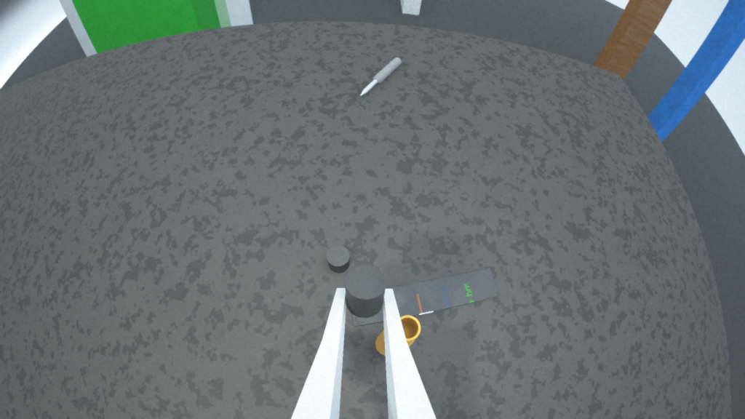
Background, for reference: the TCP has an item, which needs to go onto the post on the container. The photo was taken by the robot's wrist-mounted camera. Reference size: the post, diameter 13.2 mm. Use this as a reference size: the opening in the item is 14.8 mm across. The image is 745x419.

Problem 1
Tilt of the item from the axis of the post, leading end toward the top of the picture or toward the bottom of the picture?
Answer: down

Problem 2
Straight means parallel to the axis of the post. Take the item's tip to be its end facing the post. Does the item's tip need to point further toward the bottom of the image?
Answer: No

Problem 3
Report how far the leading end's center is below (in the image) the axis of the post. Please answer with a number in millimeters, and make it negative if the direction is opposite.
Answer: -12.6

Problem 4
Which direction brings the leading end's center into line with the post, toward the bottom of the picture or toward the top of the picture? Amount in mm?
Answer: down, 12.6 mm

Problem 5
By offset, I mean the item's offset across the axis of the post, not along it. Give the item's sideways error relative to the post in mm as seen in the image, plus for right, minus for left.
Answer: -21.7 mm

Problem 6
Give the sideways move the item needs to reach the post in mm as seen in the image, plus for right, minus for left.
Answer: +21.7 mm
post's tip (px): (407, 328)
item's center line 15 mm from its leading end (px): (365, 285)
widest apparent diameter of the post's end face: 26 px
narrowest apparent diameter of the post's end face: 25 px
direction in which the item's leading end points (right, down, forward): [-0.05, 0.72, 0.69]
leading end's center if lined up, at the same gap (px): (409, 326)
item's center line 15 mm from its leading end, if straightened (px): (365, 294)
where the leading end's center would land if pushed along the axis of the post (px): (364, 303)
